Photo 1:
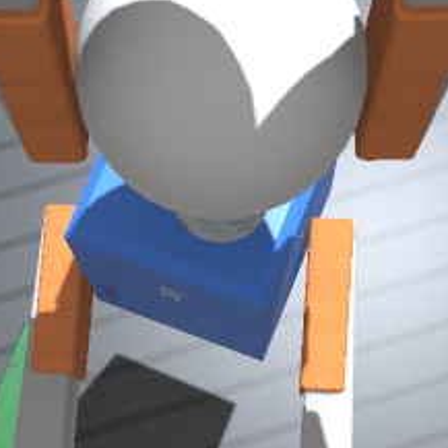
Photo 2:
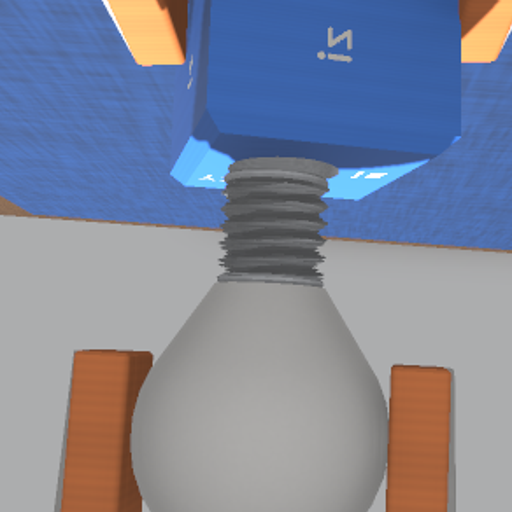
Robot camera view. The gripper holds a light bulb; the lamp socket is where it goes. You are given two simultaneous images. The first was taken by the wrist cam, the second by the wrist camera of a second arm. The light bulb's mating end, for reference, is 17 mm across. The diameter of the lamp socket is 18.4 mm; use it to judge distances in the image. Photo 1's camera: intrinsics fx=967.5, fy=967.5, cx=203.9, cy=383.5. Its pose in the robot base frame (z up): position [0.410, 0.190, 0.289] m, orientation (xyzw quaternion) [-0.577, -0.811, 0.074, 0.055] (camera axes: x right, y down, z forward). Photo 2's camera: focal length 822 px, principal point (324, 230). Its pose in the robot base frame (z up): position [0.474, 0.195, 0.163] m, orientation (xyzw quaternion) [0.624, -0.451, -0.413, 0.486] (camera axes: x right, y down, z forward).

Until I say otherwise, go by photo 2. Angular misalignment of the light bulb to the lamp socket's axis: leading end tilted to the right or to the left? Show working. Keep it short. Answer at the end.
Leading end at (276, 177)
30 mm back along its center line: (265, 371)
If it were straight, that would be at (270, 372)
The difference has a component of 5.4 px to the left
At about 6.64 px/mm, that's 5.4 / 6.64 = 0.8 mm
Its back end leans asin(0.8 / 30) = 2° that way, so its leading end points to the right
Answer: right
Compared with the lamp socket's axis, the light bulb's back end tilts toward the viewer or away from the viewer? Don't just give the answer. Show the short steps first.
If it were straight, the light bulb would be seen about 77° from end-on
It's seen about 79° from end-on
Its back end leans 79 - 77 = 2° away from the viewer, so its leading end points toward the viewer
Answer: away
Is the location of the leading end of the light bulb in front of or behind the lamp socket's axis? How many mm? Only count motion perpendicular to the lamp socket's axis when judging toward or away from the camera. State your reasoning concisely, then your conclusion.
Photo 2: leading end at (276, 177), lamp socket at (283, 170)
Photo 1: leading end at (221, 199), lamp socket at (221, 166)
Let g be the gap along the axis, d the offset away from photo 2's camera, and s the offset to the right in photo 2
s ≈ -1.1 mm
In photo 2 it looks 1.1 mm out along the axis: 0.97 g + 0.23 d = 1.1
In photo 1 it looks -5.5 mm out along the axis: 0.42 g + 0.89 d + 0.19 s = -5.5
Solving: g = 2.9 mm, d = -7.3 mm
Answer: 7.3 mm in front
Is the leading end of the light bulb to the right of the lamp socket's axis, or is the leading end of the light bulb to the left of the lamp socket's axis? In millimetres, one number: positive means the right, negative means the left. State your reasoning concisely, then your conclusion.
Leading end at (276, 177), lamp socket at (283, 170)
Gap along the axis ≈ 2.9 mm
Pushed straight in, it lands at (277, 159)
Its miss has a component of 7.0 px to the left
Scale that way ≈ 6.21 px/mm
Offset = 7.0 / 6.21 = 1.1 mm
Answer: -1.1
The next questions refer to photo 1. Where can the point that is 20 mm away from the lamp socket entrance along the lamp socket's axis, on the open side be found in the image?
(216, 111)
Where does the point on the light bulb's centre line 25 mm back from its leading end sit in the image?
(221, 126)
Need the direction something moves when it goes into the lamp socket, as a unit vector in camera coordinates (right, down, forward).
[0.05, 0.21, 0.98]
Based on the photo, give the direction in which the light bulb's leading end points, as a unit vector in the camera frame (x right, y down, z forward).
[0.02, 0.24, 0.97]
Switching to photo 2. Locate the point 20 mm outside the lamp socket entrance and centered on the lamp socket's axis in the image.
(280, 290)
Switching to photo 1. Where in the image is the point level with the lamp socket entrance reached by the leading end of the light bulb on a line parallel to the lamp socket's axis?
(221, 205)
